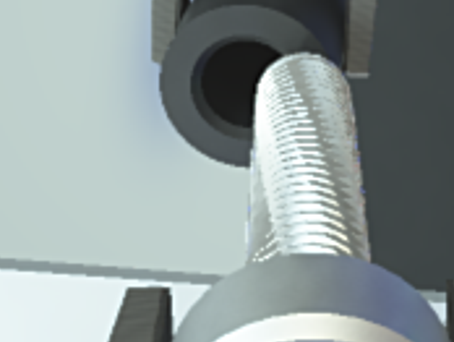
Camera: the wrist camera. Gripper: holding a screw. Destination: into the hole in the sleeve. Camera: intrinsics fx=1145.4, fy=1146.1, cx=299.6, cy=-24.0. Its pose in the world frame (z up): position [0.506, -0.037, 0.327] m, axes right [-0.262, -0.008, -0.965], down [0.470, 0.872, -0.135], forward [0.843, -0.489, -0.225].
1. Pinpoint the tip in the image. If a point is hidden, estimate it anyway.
(303, 95)

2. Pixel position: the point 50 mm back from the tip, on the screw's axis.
(306, 210)

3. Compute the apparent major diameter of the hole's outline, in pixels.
97 px

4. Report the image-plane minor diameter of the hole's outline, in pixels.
87 px

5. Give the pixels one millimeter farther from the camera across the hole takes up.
4.2

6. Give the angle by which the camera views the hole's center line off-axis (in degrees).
26°

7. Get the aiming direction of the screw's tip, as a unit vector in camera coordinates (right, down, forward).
[-0.01, -0.29, 0.96]

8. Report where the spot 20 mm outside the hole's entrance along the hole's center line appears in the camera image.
(233, 130)

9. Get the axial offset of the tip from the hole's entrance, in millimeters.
3.0 mm

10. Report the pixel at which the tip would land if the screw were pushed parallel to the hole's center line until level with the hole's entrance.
(305, 89)

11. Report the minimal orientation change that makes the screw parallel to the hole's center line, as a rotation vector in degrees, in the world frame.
[3, 4, -3]

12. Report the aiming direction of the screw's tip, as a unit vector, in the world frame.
[0.67, -0.72, -0.17]

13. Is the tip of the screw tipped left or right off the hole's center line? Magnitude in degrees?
left, 5°

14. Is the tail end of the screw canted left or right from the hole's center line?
right

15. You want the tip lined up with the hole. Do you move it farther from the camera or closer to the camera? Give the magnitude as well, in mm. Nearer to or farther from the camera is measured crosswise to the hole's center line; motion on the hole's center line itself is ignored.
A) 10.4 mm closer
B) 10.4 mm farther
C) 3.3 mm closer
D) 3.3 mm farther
D

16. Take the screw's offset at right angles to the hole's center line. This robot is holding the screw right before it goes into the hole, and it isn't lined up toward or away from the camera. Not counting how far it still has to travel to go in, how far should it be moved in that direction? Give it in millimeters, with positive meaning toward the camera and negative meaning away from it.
-3.3 mm

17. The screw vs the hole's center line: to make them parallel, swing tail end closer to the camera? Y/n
no
